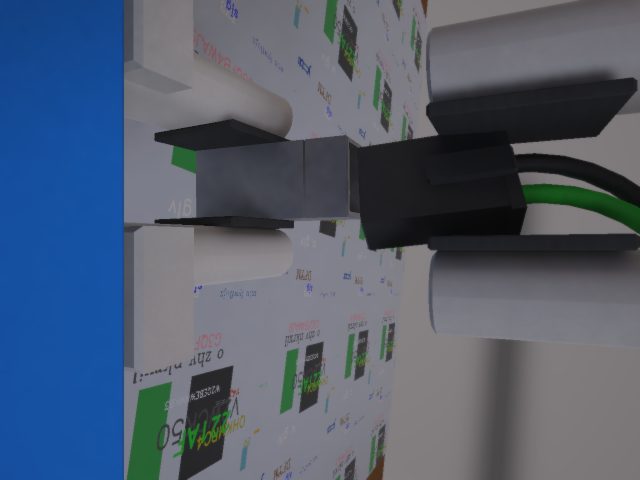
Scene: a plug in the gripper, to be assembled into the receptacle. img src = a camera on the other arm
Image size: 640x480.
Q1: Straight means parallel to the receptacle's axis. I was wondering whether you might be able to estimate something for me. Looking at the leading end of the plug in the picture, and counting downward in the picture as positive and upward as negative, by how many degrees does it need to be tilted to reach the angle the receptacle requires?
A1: -4°
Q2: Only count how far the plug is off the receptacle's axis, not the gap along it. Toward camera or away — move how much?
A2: 29 mm away from the camera.
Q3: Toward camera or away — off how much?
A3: 29 mm toward the camera.
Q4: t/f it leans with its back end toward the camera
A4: false
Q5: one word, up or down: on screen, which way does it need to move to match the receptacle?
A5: up
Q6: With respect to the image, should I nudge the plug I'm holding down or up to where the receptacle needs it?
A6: up
